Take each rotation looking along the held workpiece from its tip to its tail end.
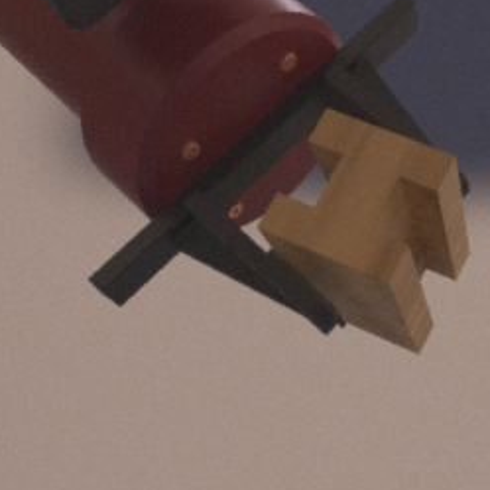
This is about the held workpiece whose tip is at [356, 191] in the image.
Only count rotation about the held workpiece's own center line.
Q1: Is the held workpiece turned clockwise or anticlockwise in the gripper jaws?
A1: Anticlockwise
